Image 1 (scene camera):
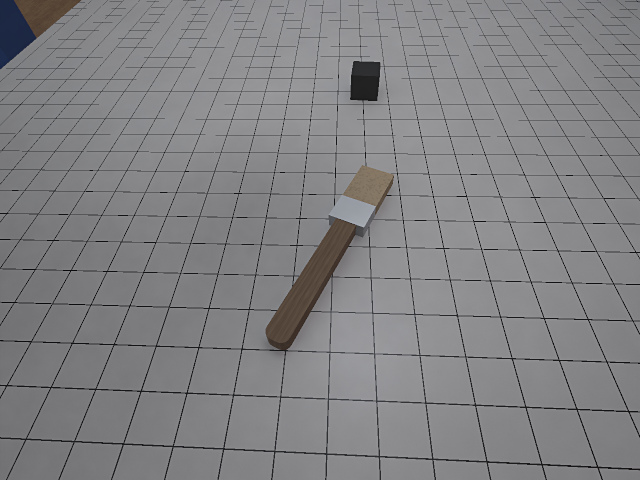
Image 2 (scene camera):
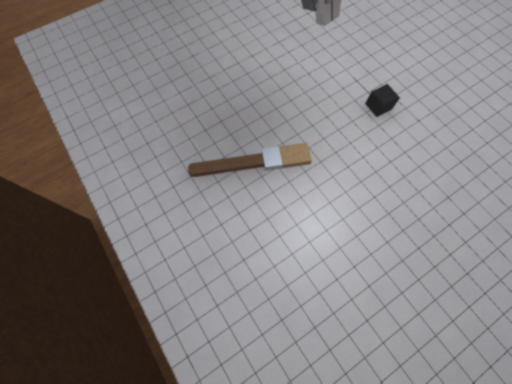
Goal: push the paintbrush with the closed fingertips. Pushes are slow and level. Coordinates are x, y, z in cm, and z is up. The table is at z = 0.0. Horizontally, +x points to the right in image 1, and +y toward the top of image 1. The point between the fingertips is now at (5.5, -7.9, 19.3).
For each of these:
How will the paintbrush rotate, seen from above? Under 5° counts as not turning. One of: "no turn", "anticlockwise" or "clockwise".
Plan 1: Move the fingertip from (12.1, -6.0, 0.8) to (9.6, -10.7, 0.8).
no turn
